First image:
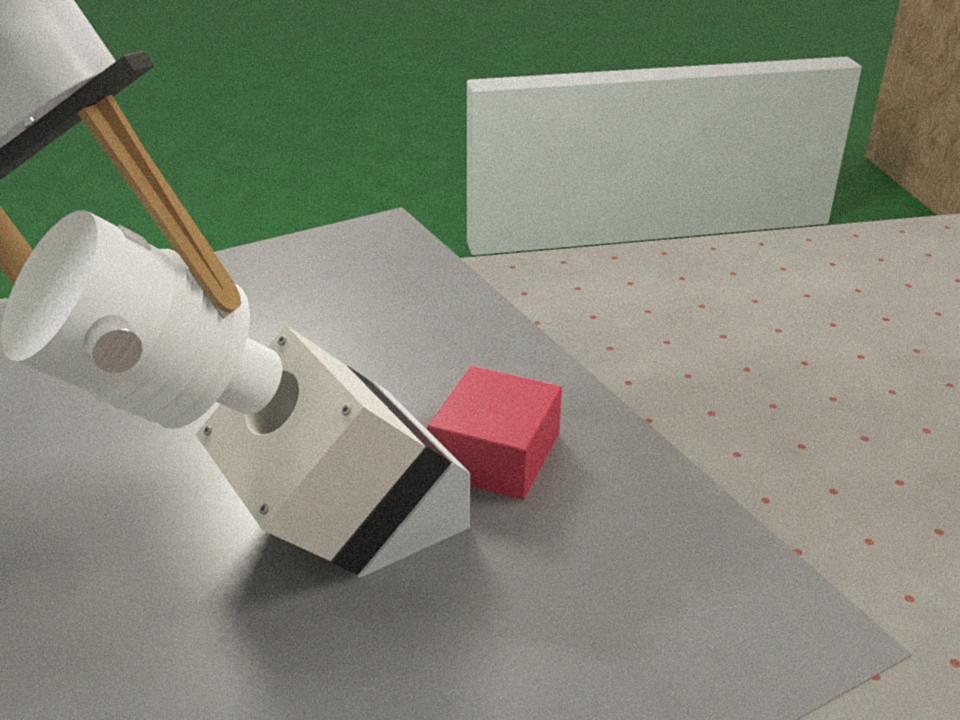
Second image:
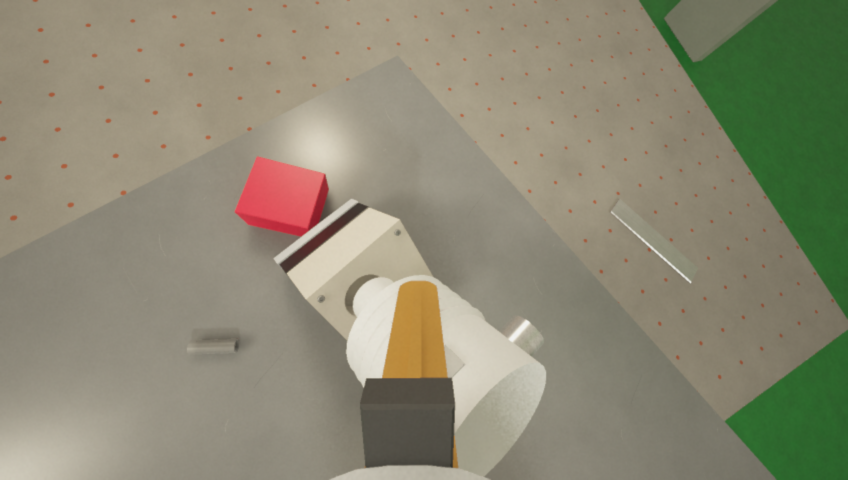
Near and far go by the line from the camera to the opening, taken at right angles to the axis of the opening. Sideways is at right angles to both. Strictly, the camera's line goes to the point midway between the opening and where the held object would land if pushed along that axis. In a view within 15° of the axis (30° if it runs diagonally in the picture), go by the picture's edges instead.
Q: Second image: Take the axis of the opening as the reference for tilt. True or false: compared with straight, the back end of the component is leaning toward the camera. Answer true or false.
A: false

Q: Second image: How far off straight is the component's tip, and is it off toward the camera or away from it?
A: 6°, toward the camera

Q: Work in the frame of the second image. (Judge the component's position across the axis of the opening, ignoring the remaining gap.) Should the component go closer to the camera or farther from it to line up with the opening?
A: Farther

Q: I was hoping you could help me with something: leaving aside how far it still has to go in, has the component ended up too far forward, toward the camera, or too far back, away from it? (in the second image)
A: forward

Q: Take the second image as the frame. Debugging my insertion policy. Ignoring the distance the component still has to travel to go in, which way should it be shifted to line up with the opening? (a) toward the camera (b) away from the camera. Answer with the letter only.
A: b

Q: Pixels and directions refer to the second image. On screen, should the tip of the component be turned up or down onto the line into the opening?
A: down

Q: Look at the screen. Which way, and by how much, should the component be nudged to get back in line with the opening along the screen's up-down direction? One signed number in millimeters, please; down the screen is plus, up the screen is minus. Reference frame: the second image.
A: +2 mm

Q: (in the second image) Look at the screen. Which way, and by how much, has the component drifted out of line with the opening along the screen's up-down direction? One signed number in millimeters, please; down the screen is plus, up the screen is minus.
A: -2 mm
